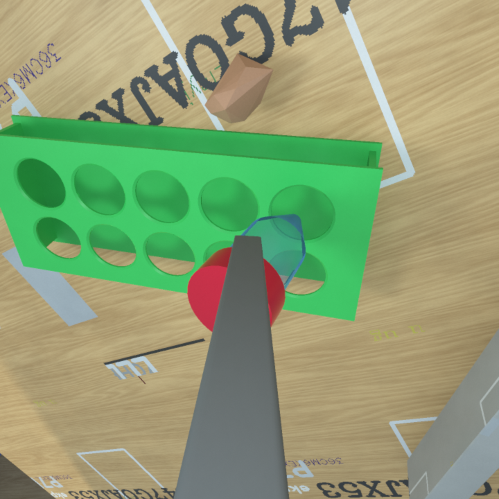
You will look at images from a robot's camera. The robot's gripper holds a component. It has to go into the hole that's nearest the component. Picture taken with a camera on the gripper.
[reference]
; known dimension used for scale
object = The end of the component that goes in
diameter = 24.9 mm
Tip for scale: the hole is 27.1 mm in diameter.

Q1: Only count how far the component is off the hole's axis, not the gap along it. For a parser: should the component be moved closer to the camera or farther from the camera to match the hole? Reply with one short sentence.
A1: It should be moved closer to the camera.
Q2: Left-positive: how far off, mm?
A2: 2.3 mm
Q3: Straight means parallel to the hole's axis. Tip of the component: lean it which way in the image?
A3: Left
